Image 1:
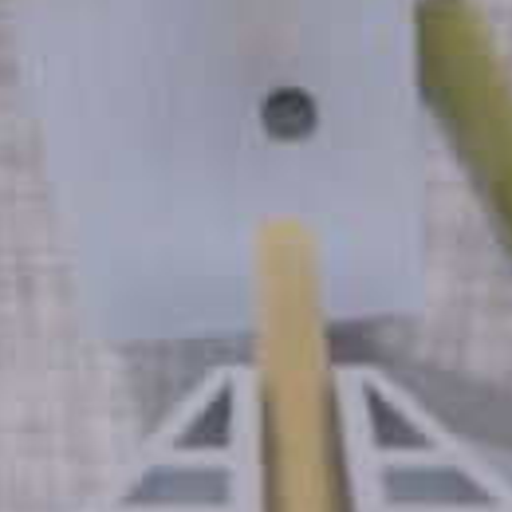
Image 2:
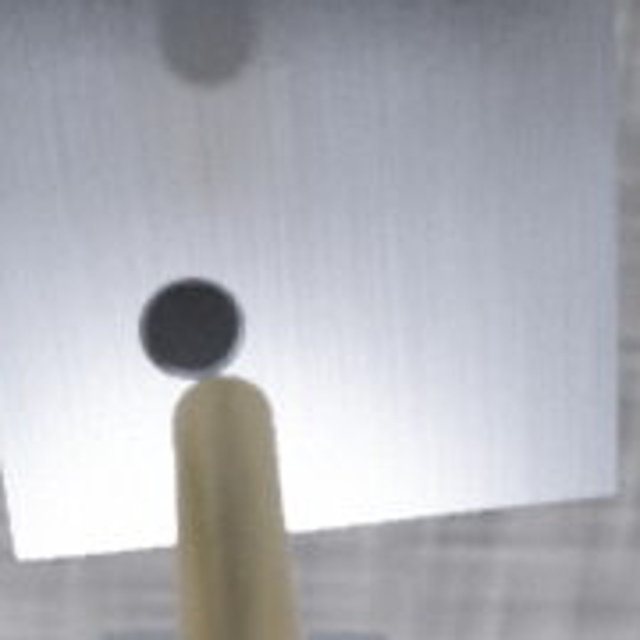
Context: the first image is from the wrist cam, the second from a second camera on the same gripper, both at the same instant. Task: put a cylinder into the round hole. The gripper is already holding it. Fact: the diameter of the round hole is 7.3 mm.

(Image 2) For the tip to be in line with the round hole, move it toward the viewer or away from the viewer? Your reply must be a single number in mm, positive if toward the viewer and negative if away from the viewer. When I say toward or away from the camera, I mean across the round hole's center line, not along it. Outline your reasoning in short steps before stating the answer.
Image 2: tip at (223, 422), round hole at (192, 329)
Image 1: tip at (283, 244), round hole at (288, 116)
Let g be the gap along the axis, d the offset away from image 2's camera, and s the offset to the right in image 2
s ≈ 1.9 mm
In image 2 it looks 6.0 mm out along the axis: 0.35 g + 0.94 d - 0.02 s = 6.0
In image 1 it looks 13.7 mm out along the axis: 0.38 g - 0.92 d - 0.08 s = 13.7
Solving: g = 27.3 mm, d = -3.8 mm
=> -3.8
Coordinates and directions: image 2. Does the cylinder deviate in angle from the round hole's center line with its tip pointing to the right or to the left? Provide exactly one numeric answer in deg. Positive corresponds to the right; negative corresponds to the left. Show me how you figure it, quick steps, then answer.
Tip at (223, 422)
20 mm back along its center line: (234, 575)
If it were straight, that would be at (230, 561)
The difference has a component of 3.4 px to the right
At about 17.49 px/mm, that's 3.4 / 17.49 = 0.2 mm
Its tail end leans asin(0.2 / 20) = 1° that way, so its tip points to the left
=> -1
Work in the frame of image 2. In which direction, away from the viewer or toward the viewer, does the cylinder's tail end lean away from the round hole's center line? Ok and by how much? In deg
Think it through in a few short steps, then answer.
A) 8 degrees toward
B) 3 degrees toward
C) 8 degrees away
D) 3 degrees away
Tip at (223, 422)
20 mm back along its center line: (234, 575)
If it were straight, that would be at (230, 561)
The difference has a component of 14.6 px away from the viewer
At about 15.61 px/mm, that's 14.6 / 15.61 = 0.9 mm
Its tail end leans asin(0.9 / 20) = 3° that way, so its tip points toward the viewer
=> D
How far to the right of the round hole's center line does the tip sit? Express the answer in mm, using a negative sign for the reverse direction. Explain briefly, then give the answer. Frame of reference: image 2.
Tip at (223, 422), round hole at (192, 329)
Gap along the axis ≈ 27.2 mm
Pushed straight in, it lands at (215, 282)
Its miss has a component of 25.0 px to the right
Scale that way ≈ 12.96 px/mm
Offset = 25.0 / 12.96 = 1.9 mm
=> 1.9
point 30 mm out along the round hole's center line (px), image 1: (301, 225)
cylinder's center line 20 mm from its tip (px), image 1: (289, 332)
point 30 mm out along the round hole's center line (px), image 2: (196, 494)
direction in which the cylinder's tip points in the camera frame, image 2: [0.00, -0.57, 0.82]
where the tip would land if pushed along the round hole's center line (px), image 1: (274, 144)
